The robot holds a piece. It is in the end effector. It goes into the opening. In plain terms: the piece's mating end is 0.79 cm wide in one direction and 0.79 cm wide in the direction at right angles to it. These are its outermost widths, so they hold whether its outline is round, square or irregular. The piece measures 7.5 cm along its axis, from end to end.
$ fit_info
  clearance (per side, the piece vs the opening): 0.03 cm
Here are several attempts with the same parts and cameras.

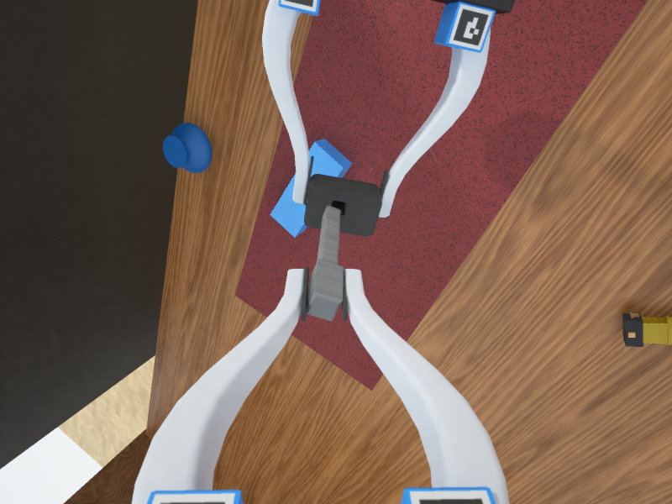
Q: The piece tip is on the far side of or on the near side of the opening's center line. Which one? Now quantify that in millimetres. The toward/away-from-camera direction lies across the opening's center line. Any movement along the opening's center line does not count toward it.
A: 1 mm to the near side
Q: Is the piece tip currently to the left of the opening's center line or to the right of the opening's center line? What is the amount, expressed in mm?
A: 4 mm left
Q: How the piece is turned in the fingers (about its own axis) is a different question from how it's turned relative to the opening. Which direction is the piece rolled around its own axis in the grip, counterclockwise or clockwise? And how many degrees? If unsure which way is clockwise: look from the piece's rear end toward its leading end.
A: 20 deg clockwise
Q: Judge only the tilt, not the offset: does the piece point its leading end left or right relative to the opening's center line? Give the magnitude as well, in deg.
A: 2 deg right
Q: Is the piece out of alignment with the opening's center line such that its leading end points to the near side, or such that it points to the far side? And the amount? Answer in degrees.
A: 2 deg to the far side
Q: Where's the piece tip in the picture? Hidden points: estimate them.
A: (331, 213)
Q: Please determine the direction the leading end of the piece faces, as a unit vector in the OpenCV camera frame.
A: [0.03, -0.55, 0.83]

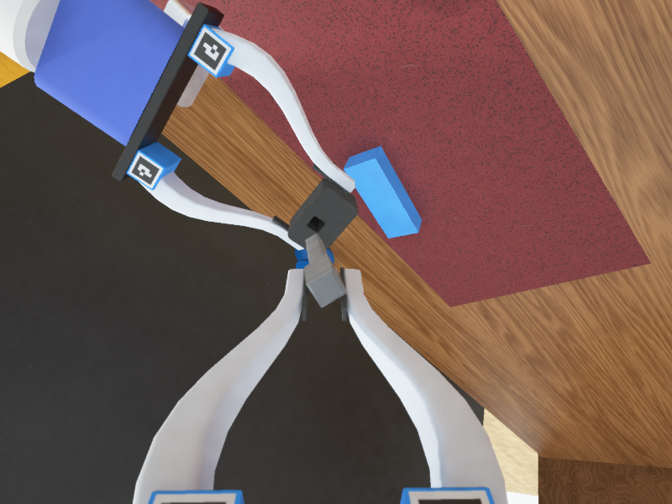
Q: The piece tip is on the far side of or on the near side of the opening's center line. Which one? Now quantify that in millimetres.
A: 2 mm to the far side
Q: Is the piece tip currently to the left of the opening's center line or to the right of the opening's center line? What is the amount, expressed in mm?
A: 0 mm
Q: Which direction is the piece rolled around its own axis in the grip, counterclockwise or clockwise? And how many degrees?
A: 31 deg counterclockwise
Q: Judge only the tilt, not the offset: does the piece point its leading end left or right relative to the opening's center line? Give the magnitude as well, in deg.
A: 4 deg left
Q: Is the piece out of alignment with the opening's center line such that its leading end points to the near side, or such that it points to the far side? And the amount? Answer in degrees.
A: 16 deg to the far side
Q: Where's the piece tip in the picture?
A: (314, 242)
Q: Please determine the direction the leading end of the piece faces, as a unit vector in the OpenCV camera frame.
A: [-0.11, -0.25, 0.96]
